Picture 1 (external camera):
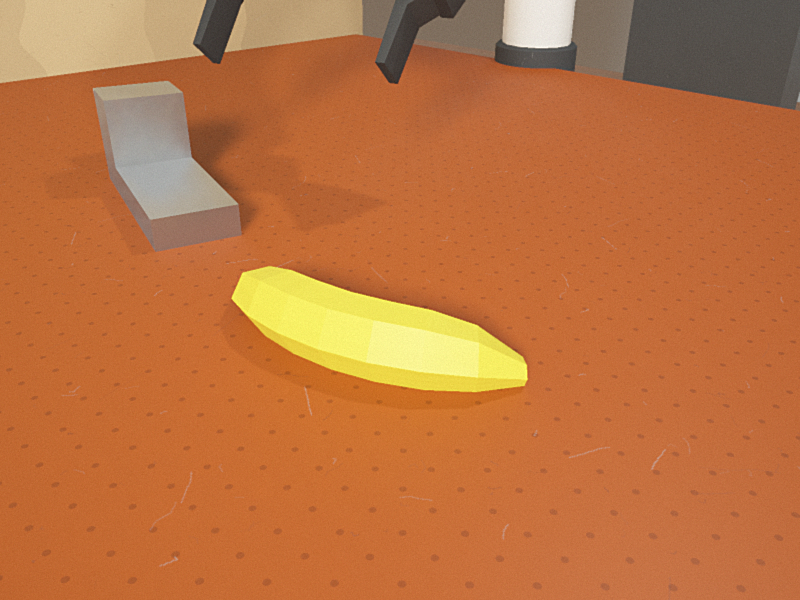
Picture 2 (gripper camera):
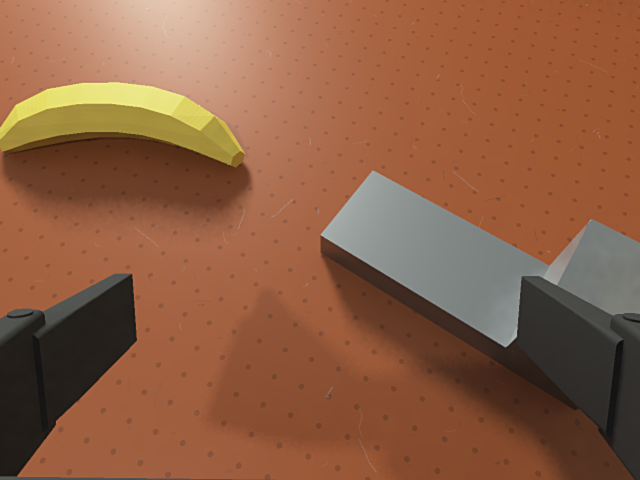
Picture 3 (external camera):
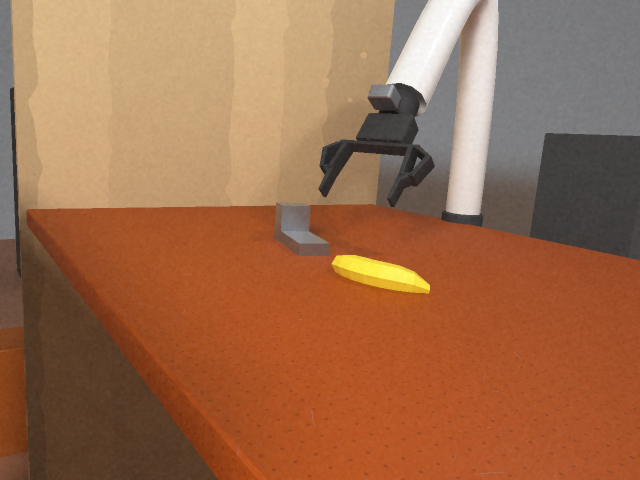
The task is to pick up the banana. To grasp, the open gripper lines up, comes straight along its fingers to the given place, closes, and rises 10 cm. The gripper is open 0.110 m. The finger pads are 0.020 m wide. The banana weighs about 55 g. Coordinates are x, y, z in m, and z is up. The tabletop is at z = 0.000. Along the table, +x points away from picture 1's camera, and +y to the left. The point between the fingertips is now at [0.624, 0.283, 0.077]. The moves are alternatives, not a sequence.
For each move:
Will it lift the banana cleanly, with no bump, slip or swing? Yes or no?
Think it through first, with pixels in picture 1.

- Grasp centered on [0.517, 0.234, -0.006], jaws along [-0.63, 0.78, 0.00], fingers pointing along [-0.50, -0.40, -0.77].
Open fingertips: [276, 331] and [466, 262]
Their height above the table: -0.006 m
Way in: a finger hits the banana at [241, 280].
Answer: No

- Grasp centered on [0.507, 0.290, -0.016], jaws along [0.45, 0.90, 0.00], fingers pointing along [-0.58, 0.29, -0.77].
Open fingertips: [163, 295] and [361, 350]
Their height above the table: -0.016 m
Way in: a finger hits the stepped solid steel block at [209, 206].
Answer: No
